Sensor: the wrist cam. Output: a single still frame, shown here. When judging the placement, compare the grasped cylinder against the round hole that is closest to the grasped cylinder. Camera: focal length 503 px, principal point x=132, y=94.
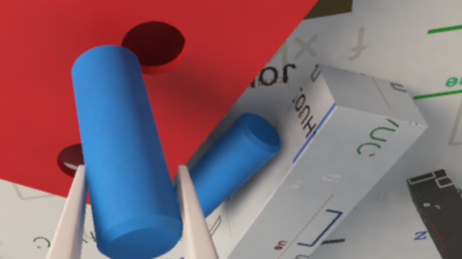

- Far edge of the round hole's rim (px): x=152, y=74
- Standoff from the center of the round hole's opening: 10.3 mm
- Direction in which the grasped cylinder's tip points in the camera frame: [-0.18, -0.73, 0.66]
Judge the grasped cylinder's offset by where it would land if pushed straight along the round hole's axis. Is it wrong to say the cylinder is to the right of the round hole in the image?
Yes
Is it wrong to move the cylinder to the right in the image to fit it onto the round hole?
No
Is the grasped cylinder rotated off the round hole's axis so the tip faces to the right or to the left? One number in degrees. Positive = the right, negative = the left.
-10
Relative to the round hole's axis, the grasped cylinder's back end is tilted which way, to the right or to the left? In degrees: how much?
Right, 10°
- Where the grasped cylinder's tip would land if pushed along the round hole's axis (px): x=106, y=48
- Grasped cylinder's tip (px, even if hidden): x=105, y=66
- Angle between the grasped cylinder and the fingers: 19°
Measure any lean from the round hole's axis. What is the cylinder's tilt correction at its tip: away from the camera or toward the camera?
The tip needs 7° away from the camera.
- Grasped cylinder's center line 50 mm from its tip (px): x=132, y=196
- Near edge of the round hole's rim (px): x=154, y=21
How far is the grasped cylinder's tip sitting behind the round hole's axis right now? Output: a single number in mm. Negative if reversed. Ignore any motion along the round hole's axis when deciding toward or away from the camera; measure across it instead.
-0.1
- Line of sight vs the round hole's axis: 35°
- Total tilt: 13°
